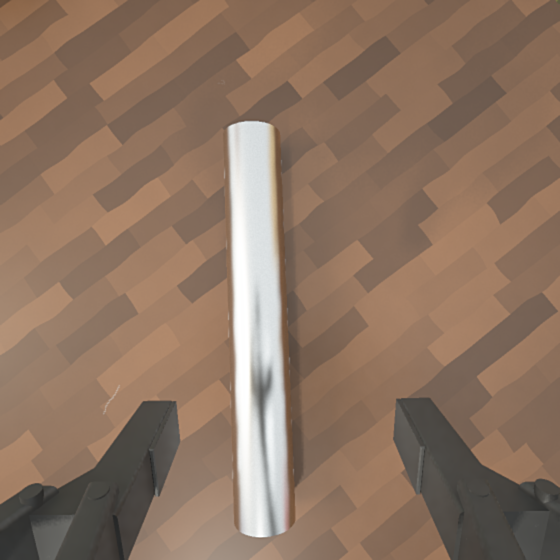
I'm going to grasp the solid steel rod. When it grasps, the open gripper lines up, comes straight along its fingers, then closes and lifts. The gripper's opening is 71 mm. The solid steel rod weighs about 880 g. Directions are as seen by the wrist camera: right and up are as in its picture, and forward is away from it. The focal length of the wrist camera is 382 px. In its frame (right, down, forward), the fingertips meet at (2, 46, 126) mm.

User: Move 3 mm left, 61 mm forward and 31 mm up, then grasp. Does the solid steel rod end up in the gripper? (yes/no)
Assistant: yes

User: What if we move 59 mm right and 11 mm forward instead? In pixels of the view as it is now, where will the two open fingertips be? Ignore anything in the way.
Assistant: (350, 409) and (549, 407)

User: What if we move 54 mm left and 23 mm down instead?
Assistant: (16, 491) and (230, 489)
